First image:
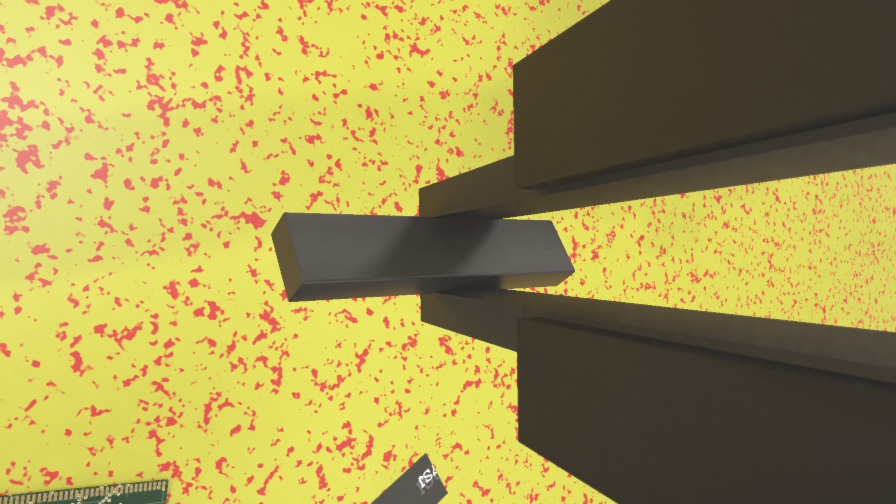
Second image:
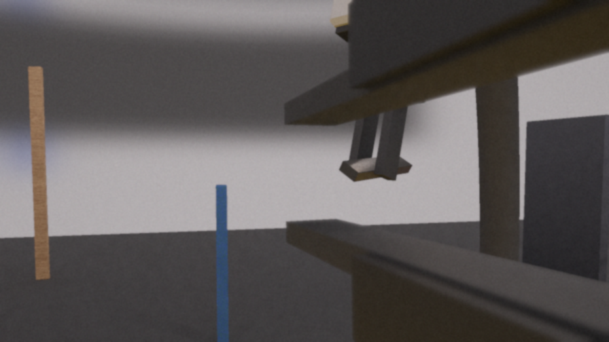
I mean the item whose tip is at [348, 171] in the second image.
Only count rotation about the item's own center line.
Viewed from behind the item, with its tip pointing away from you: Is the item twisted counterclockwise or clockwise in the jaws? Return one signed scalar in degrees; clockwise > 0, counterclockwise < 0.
-31
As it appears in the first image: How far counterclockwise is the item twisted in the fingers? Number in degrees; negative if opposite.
31
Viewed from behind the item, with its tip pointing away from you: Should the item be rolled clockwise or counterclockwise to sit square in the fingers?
clockwise
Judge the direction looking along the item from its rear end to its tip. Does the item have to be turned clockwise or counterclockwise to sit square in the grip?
clockwise
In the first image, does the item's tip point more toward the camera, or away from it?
away
